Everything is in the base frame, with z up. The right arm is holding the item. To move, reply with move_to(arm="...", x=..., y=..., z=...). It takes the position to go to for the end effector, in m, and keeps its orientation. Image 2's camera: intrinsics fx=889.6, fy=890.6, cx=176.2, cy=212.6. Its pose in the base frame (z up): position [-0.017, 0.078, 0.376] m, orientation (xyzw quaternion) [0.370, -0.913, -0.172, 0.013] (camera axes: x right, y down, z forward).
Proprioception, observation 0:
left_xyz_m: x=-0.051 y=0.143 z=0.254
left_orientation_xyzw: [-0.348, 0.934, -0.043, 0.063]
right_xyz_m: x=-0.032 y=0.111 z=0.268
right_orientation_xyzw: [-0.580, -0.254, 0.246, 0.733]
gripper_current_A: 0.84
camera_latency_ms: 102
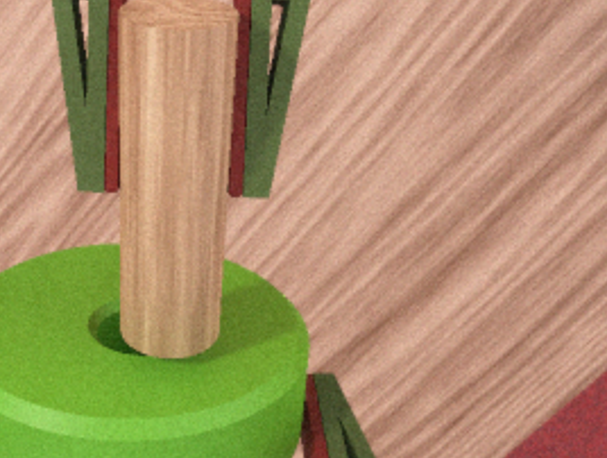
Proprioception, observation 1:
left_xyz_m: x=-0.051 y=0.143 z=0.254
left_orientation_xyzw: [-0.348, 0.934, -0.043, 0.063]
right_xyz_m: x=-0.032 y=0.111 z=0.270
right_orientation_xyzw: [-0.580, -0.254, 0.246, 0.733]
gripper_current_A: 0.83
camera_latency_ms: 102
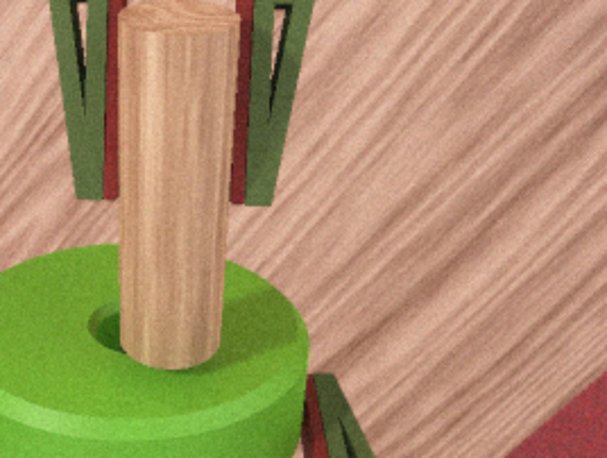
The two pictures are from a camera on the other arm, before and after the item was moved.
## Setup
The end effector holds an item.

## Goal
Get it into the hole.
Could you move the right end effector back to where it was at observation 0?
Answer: move_to(arm="right", x=-0.032, y=0.111, z=0.268)
